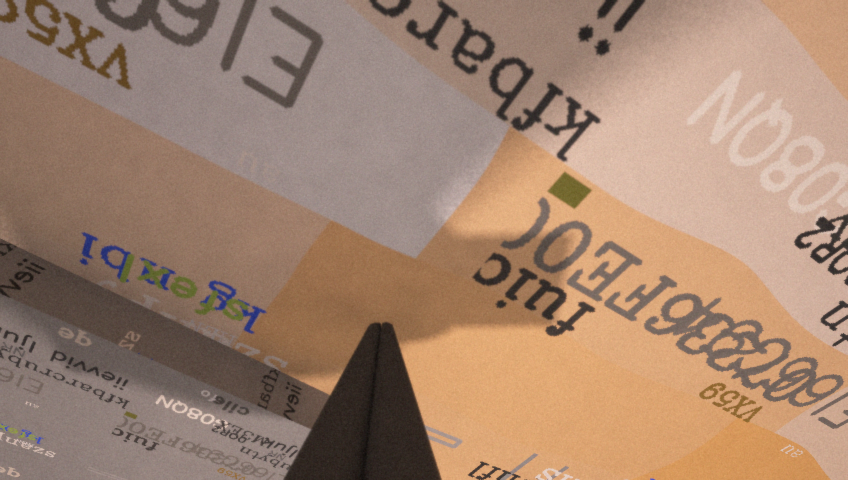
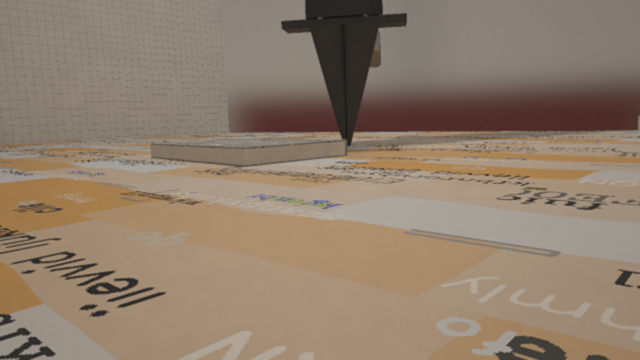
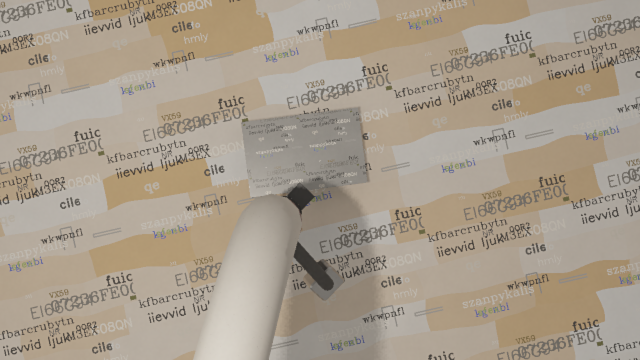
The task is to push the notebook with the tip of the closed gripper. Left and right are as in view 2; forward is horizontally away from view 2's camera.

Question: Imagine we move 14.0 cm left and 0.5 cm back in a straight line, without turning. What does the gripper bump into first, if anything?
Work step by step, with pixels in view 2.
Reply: Path of the gripper's tip: (347, 146) to (170, 152)
Height above the table: 0.4 cm to 0.4 cm
After 3.3 cm, a finger hits the notebook at (300, 138).
Answer: The notebook
